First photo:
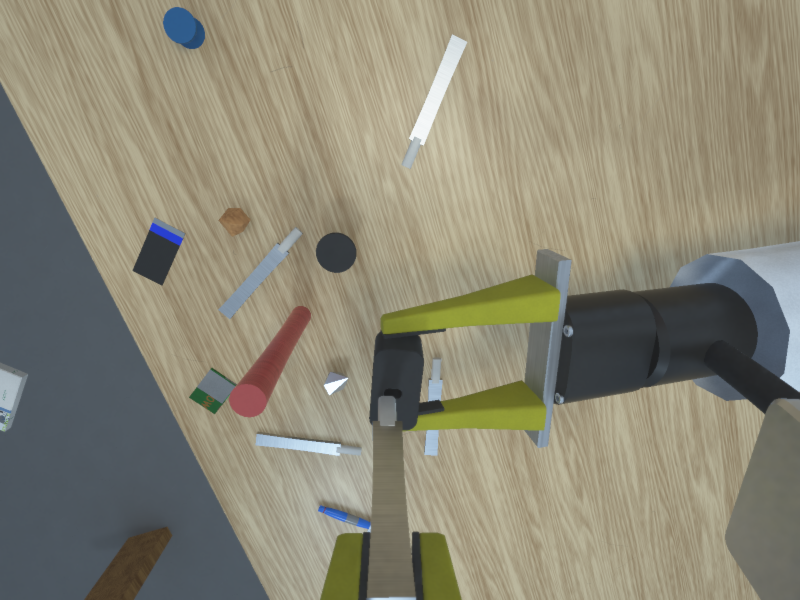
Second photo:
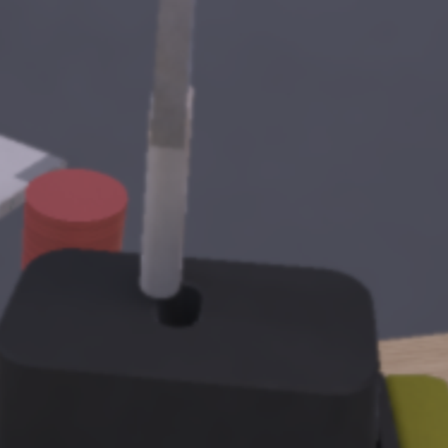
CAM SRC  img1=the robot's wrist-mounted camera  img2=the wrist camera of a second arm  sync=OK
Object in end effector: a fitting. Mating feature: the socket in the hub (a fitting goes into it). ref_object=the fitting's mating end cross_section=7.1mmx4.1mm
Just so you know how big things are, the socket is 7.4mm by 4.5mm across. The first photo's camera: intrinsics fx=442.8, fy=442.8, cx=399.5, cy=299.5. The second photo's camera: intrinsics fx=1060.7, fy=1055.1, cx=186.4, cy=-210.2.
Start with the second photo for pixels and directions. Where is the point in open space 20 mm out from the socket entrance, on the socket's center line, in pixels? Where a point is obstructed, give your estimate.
[184, 118]
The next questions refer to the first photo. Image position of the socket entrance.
[392, 394]
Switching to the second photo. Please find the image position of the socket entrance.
[179, 303]
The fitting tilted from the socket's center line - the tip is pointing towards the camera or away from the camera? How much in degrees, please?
1° away
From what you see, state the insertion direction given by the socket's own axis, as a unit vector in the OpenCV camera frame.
[-0.02, 0.99, 0.12]
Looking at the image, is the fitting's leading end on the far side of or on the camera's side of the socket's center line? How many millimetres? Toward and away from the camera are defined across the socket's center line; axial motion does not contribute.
2.5 mm to the far side
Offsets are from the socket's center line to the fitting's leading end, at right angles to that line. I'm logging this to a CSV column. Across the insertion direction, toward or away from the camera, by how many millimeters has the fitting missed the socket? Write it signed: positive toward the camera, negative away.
-2.5
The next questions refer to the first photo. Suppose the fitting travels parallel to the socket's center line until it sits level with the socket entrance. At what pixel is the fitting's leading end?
[386, 398]
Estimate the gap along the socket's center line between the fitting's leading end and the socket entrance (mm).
1.1
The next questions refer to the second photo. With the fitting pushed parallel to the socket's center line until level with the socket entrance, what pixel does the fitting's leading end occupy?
[160, 288]
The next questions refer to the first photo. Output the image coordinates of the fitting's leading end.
[386, 400]
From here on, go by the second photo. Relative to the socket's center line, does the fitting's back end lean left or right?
right
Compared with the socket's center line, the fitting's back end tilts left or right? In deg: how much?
2° right
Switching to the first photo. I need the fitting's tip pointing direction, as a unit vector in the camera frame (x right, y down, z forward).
[-0.04, -0.31, 0.95]
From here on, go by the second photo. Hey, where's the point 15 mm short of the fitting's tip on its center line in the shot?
[169, 144]
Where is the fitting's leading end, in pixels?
[161, 278]
